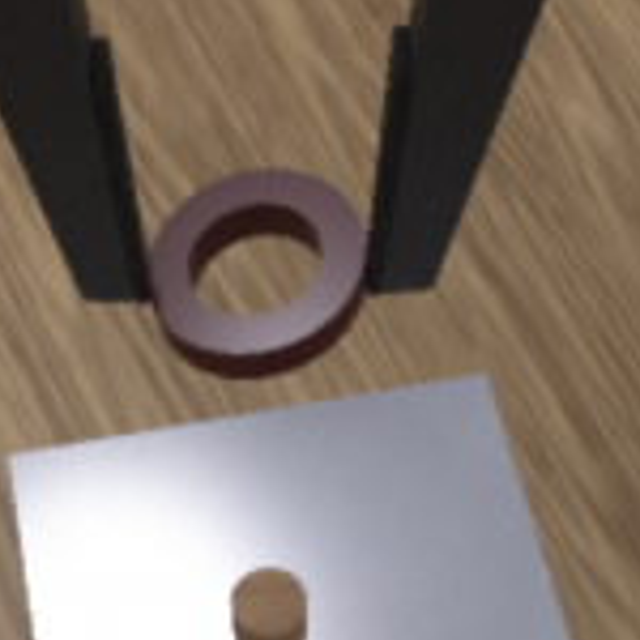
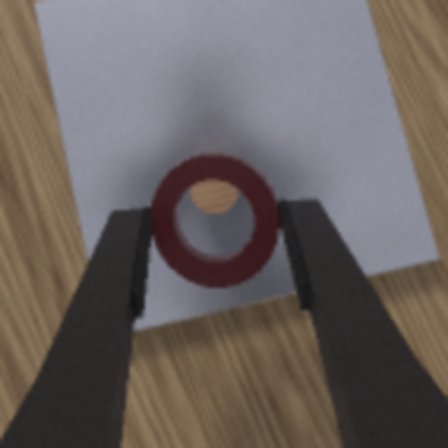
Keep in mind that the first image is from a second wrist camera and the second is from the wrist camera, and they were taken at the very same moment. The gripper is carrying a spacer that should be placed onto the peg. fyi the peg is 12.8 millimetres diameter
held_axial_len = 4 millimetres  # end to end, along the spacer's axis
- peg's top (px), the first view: [268, 600]
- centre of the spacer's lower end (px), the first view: [259, 290]
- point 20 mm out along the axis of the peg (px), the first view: [265, 517]
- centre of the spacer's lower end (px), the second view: [216, 216]
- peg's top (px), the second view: [214, 188]
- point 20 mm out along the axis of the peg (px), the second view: [215, 198]
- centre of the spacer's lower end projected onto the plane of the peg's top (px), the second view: [213, 181]
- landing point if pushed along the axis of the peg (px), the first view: [267, 591]
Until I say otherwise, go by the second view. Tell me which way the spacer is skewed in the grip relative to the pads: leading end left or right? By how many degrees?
Unclear from this view: probably between 7 degrees left and 28 degrees right. A closer look or another angle would help.
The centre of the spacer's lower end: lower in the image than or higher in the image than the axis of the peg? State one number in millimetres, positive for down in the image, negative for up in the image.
-1.7
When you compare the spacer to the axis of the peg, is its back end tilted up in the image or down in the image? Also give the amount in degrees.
3 degrees down
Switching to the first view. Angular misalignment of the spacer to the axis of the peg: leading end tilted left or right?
right
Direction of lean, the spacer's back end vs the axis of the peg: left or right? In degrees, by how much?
8 degrees left
